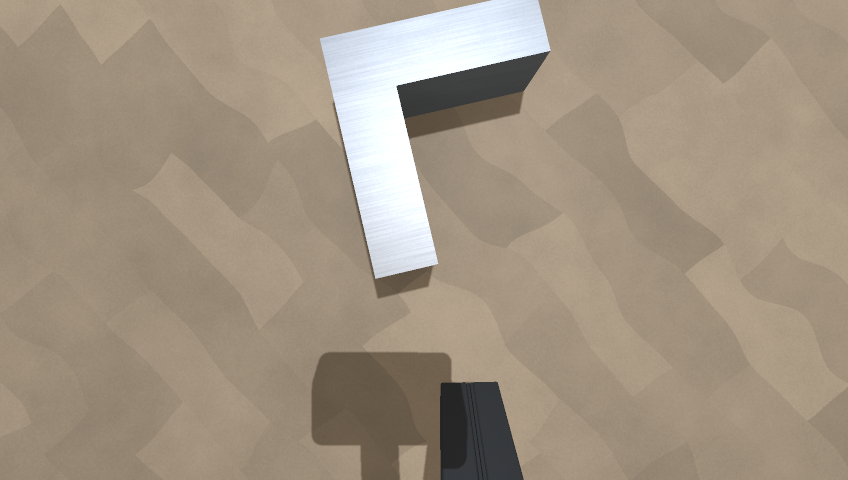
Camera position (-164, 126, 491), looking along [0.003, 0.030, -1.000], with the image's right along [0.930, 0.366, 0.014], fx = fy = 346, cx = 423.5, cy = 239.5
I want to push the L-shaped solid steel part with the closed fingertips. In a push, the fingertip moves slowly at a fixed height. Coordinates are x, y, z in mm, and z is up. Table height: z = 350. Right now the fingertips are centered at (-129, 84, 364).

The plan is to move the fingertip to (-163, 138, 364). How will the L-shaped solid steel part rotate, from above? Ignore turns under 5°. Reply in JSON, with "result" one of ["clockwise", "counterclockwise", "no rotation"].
{"result": "no rotation"}
